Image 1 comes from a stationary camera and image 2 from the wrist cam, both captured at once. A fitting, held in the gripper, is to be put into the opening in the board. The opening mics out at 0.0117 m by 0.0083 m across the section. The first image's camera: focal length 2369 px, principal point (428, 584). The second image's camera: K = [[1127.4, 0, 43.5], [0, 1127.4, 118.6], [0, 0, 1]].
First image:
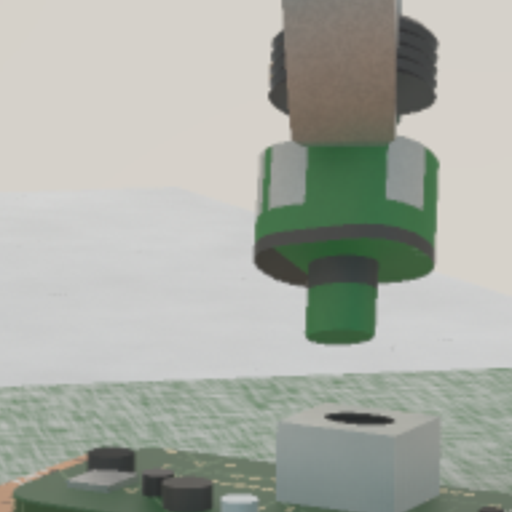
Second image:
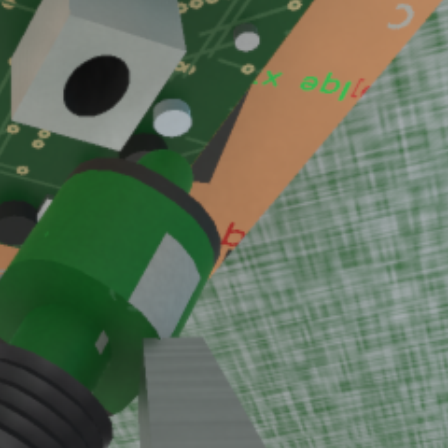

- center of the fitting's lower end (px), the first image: (339, 337)
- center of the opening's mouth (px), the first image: (359, 418)
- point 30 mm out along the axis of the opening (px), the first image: (362, 223)
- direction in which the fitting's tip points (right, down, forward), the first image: [-0.04, 0.98, -0.21]
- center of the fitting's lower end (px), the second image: (163, 176)
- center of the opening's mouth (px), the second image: (96, 86)
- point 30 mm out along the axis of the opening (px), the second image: (111, 265)
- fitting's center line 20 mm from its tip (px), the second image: (96, 290)
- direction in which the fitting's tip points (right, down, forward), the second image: [0.45, -0.62, 0.64]
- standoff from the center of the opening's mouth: 14.0 mm
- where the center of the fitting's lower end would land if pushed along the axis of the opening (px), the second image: (153, 100)
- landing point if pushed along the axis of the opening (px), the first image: (338, 429)
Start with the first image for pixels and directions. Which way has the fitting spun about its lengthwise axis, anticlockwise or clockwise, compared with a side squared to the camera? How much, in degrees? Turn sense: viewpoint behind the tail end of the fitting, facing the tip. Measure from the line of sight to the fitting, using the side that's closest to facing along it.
25° clockwise
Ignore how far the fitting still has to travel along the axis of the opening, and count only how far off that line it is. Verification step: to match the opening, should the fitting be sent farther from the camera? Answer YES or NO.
YES
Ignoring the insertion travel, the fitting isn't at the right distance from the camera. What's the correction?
Move it farther from the camera.
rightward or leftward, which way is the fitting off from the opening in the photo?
leftward
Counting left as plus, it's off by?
3.2 mm
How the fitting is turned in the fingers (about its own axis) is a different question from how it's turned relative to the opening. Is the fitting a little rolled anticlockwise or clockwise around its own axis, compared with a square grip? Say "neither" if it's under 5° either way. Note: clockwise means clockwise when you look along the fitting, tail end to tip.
clockwise
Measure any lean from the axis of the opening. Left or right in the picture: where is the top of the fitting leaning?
Right
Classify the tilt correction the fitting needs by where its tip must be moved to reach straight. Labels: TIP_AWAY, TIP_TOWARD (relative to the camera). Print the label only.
TIP_AWAY
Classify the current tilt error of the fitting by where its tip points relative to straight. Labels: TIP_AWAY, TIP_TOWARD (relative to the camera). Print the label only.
TIP_TOWARD
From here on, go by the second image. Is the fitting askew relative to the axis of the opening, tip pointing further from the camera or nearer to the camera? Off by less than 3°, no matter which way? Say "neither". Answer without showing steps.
further
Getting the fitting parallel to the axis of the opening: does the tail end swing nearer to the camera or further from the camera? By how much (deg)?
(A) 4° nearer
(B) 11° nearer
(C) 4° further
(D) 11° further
C
